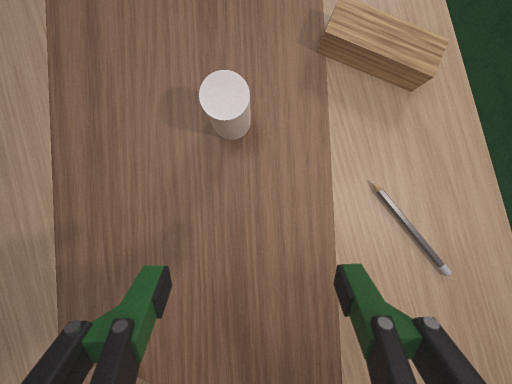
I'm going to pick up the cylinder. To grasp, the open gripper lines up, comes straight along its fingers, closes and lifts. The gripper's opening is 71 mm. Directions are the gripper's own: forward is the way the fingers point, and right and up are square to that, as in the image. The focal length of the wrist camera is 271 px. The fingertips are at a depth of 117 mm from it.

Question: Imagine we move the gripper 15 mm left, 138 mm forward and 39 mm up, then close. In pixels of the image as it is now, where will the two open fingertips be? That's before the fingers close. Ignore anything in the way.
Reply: (189, 110) and (277, 110)

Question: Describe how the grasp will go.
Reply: It's held firmly, and lifts cleanly.
